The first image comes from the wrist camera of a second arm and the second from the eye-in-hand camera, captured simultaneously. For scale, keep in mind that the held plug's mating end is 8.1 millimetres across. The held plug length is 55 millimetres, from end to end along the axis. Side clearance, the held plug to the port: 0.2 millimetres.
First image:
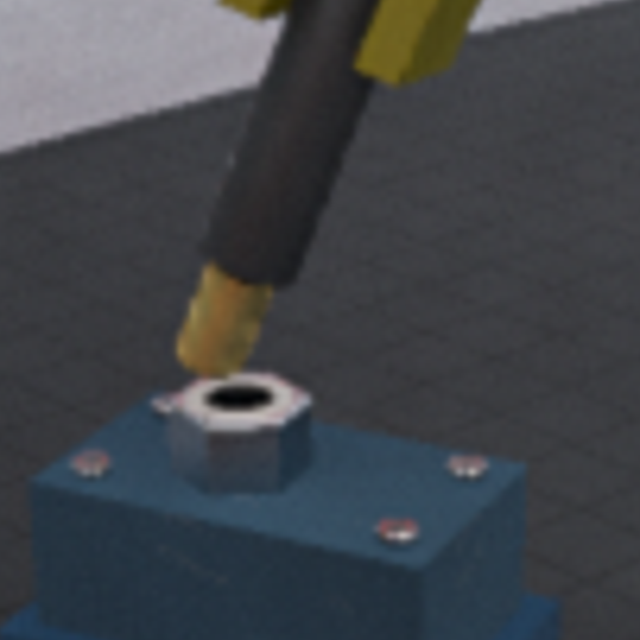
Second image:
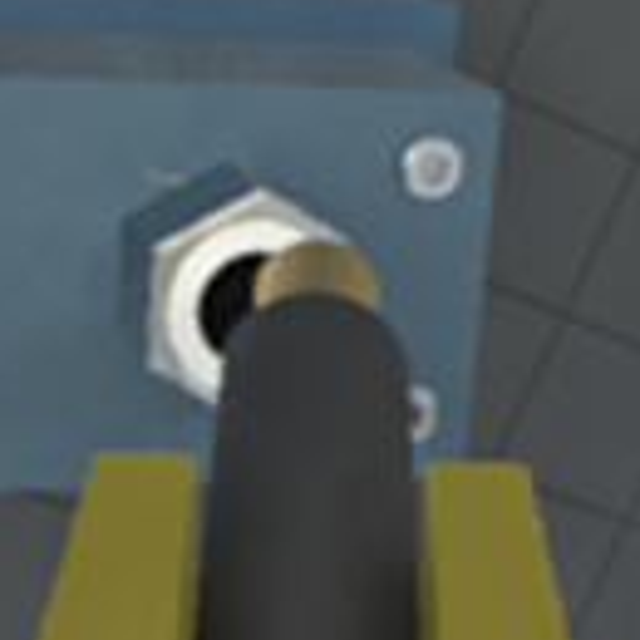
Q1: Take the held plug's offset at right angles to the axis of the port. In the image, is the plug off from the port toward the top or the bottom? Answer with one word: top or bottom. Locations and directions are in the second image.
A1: top
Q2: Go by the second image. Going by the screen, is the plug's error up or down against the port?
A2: The error is up on the screen.
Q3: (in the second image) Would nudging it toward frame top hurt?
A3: Yes
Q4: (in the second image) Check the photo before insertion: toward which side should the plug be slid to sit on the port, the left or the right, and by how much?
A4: The left, 3.2 mm
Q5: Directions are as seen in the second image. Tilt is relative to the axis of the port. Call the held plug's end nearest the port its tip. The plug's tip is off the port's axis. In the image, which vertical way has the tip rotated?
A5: Up
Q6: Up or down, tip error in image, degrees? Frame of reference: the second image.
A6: Up 8°
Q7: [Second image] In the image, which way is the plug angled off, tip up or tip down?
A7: Tip up
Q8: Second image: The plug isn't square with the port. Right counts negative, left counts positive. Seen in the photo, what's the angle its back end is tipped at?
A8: 19°
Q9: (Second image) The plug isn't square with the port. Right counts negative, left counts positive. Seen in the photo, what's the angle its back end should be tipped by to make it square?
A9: -19°
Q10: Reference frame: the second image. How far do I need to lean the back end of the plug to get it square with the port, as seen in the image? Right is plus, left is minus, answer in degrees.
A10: 19°
